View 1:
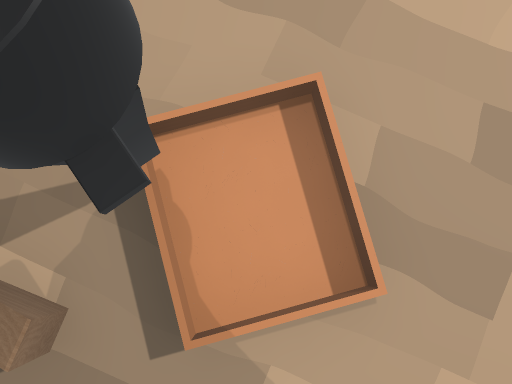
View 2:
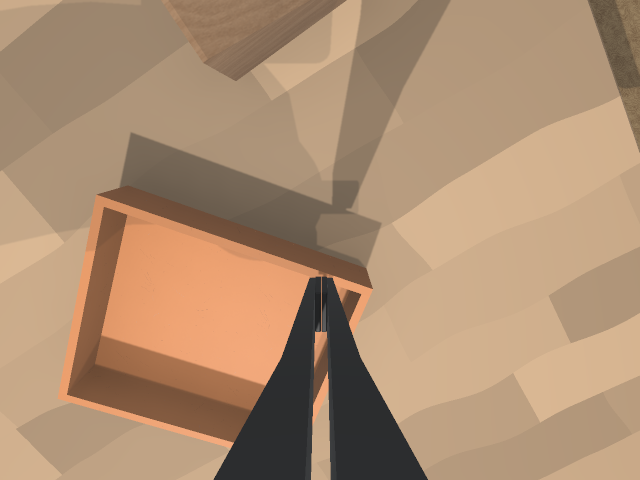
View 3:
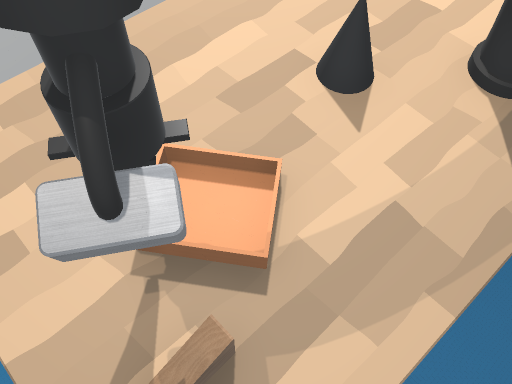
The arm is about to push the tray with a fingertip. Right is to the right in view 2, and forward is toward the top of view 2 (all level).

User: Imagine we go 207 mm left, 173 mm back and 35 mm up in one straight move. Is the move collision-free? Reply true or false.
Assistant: true
